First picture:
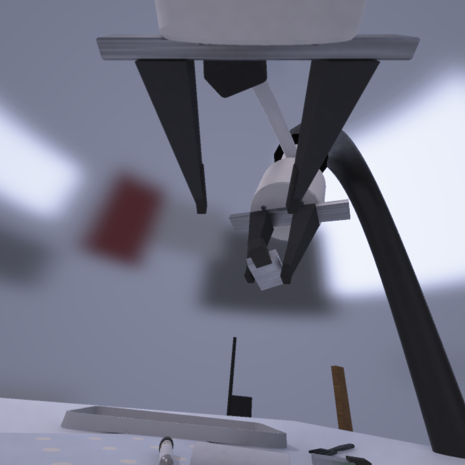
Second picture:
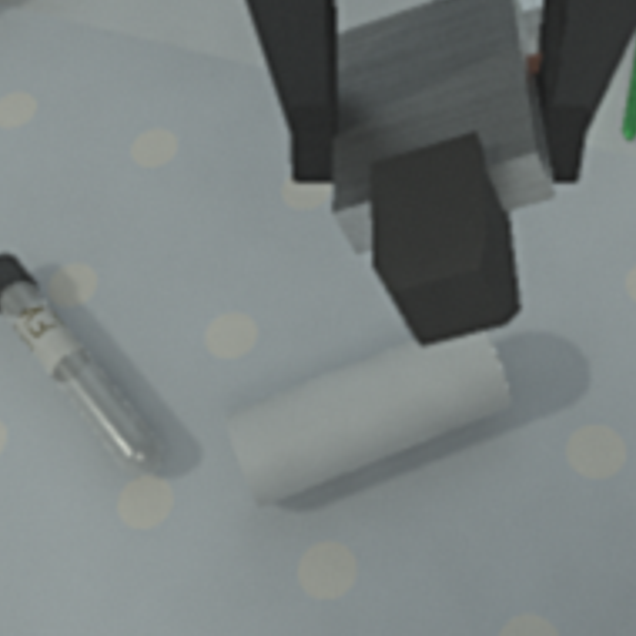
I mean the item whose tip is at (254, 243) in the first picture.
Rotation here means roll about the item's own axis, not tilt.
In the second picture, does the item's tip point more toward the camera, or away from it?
toward
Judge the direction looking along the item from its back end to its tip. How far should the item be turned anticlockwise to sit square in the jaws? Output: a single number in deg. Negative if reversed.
+22
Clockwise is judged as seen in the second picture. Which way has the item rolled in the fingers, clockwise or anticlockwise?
anticlockwise
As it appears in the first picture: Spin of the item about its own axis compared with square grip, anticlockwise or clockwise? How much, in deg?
anticlockwise, 22 degrees
